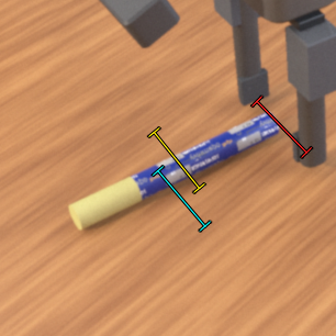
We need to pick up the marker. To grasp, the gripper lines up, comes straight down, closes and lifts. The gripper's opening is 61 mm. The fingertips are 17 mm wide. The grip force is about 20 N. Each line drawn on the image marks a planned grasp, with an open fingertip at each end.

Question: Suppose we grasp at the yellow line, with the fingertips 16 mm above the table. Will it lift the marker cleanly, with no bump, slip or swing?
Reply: No.
